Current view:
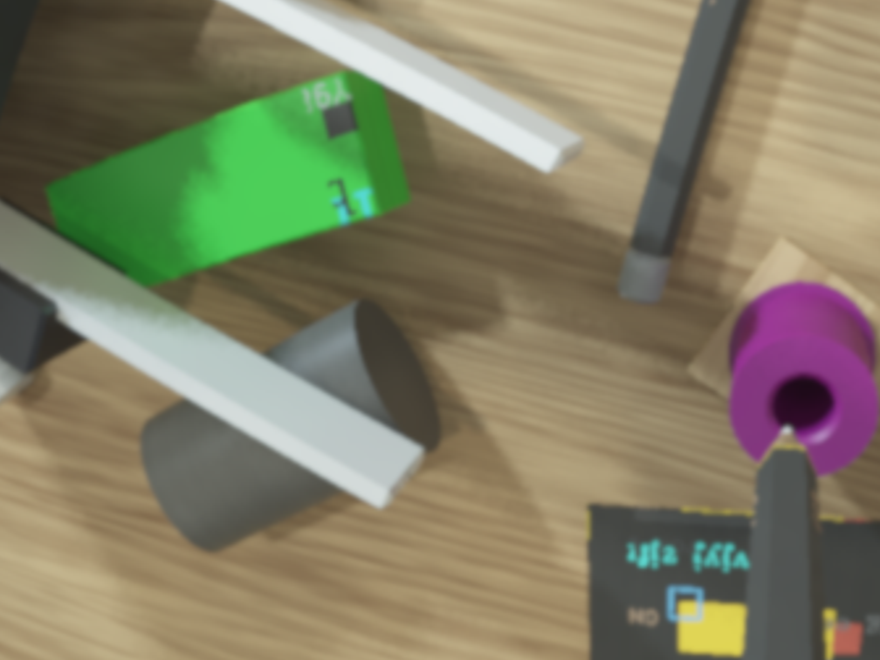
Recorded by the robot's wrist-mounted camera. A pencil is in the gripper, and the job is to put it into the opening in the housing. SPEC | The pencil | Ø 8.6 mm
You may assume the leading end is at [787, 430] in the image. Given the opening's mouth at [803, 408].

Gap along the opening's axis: 9.9 mm
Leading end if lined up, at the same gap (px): [804, 428]
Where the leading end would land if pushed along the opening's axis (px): [787, 410]
